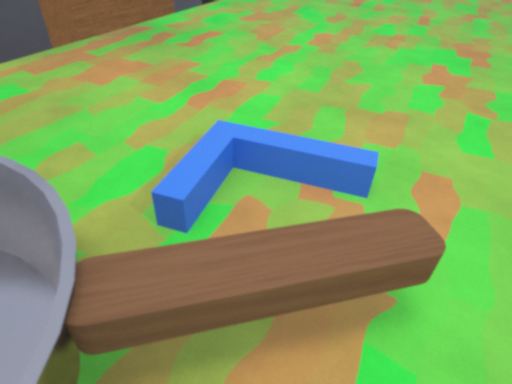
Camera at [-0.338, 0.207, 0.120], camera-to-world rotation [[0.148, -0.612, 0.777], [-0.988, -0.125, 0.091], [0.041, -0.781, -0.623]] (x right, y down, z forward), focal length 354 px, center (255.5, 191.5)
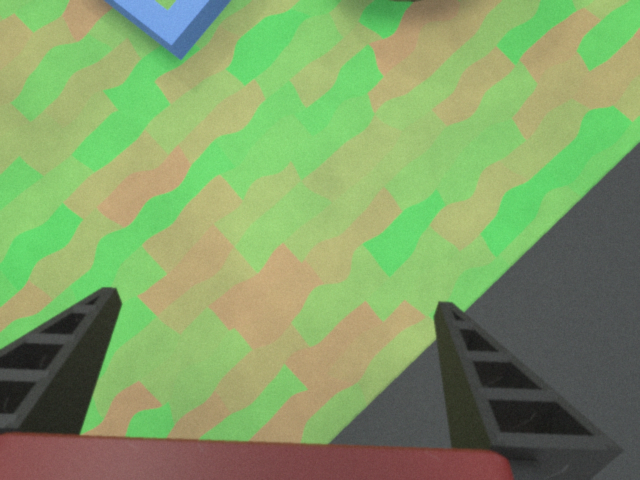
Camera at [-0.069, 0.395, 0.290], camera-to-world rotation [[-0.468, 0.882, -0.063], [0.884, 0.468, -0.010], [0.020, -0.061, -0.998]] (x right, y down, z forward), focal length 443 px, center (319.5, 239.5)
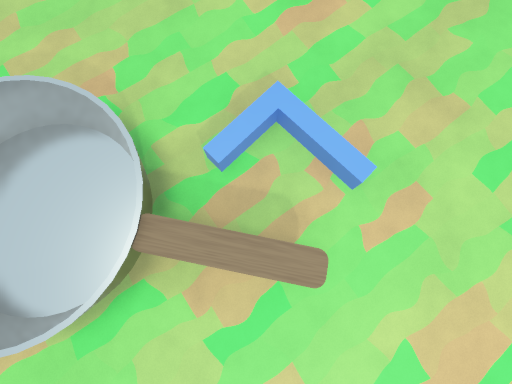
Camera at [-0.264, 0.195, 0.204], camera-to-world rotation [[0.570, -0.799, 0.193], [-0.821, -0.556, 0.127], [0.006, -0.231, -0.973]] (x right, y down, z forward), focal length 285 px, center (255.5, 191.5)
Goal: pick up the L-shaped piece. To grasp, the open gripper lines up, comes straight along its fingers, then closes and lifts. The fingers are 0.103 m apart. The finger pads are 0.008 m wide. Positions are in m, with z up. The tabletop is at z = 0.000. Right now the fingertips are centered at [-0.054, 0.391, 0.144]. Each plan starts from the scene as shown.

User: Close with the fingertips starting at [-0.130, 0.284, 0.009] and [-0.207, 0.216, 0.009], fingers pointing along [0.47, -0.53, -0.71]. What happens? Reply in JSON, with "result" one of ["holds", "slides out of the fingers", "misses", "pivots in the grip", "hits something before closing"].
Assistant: {"result": "holds"}

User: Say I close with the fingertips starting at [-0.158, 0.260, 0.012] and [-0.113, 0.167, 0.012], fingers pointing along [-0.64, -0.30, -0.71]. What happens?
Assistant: A finger catches its edge, and pushes it aside.

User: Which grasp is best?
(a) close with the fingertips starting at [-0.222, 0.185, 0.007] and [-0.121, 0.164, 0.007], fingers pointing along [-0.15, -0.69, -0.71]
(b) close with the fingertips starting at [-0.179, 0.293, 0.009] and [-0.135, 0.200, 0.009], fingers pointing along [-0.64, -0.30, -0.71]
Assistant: (a)

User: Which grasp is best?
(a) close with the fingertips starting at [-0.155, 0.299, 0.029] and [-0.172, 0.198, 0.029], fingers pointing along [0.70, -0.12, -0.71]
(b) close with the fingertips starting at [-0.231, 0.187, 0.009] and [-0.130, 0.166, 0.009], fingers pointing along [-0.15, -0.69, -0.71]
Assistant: (b)

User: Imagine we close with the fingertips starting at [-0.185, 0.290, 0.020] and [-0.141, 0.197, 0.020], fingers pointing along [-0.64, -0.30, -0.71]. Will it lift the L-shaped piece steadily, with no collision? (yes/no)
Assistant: no

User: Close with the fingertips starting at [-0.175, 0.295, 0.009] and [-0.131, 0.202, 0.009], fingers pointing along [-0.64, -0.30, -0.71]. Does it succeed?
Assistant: No
